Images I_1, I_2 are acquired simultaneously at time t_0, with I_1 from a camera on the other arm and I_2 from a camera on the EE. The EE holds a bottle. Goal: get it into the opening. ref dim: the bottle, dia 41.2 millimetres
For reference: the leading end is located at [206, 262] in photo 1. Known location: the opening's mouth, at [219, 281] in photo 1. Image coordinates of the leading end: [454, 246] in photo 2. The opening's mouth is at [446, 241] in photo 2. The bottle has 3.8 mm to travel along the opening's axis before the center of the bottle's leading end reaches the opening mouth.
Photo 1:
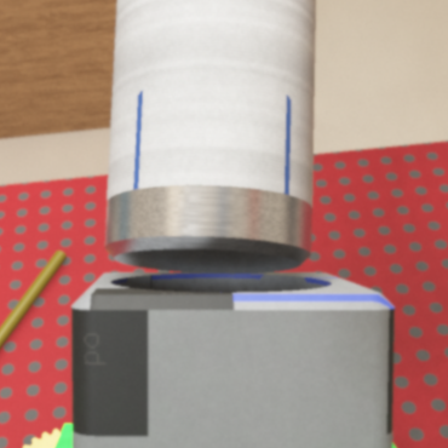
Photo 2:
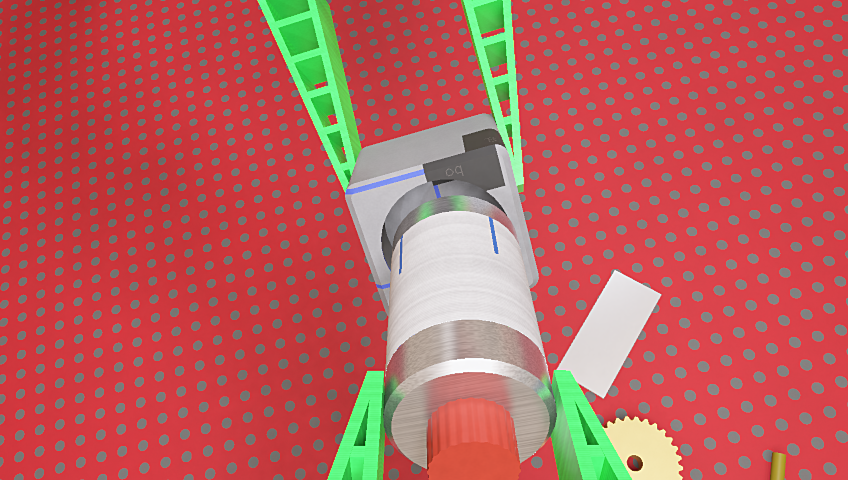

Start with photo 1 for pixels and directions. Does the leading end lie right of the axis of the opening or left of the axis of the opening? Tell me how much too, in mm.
left, 3 mm
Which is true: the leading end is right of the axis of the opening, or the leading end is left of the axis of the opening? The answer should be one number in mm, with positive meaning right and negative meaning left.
-3
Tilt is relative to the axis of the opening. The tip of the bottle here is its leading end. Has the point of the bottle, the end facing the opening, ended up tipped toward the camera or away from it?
Toward the camera
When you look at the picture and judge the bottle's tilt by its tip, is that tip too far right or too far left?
The tip is too far left.
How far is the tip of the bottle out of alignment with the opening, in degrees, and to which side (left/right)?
2 degrees, left
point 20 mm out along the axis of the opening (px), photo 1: [220, 181]
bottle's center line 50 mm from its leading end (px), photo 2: [464, 354]
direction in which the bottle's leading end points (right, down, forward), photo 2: [0.00, -0.57, 0.82]
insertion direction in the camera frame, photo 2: [0.02, -0.39, 0.92]
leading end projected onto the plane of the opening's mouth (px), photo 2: [454, 241]
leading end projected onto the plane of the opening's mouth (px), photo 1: [206, 281]
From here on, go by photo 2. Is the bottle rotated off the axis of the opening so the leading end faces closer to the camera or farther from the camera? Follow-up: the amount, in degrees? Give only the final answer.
closer, 11°
